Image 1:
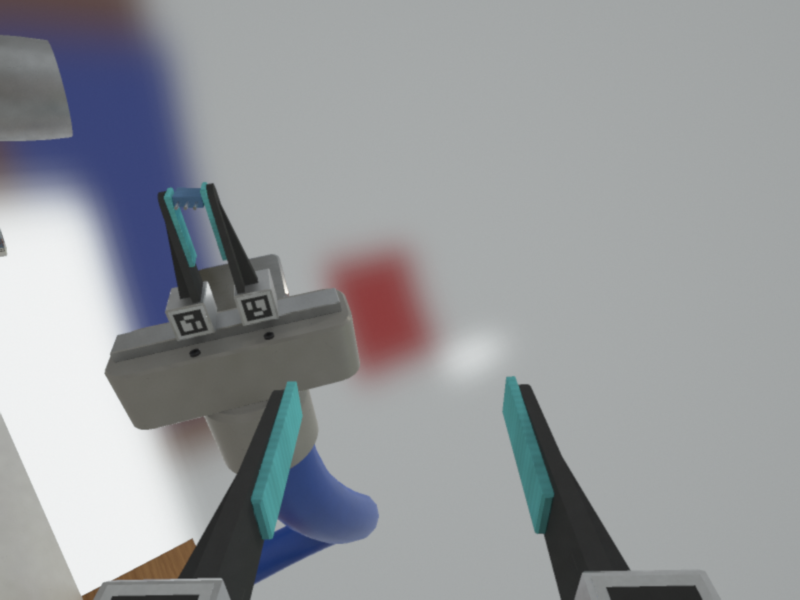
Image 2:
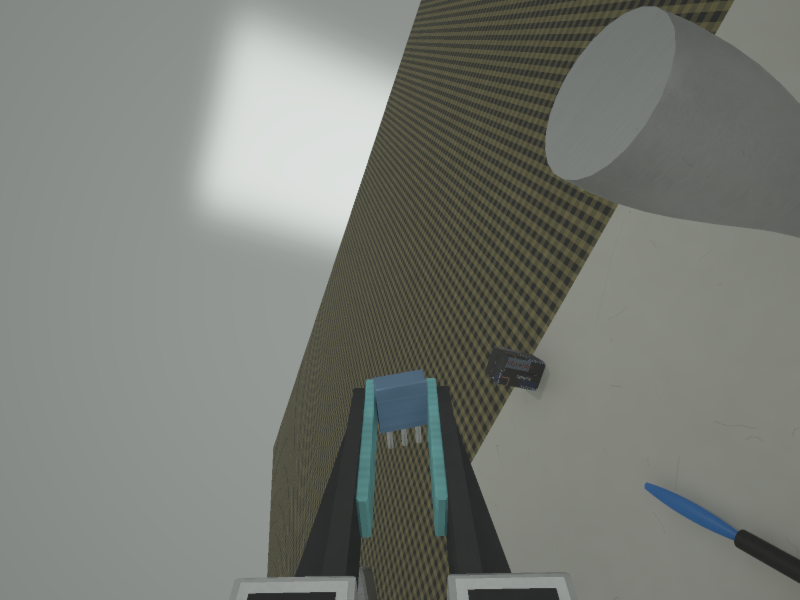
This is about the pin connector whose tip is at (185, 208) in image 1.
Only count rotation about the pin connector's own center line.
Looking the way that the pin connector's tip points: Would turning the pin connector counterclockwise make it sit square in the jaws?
No
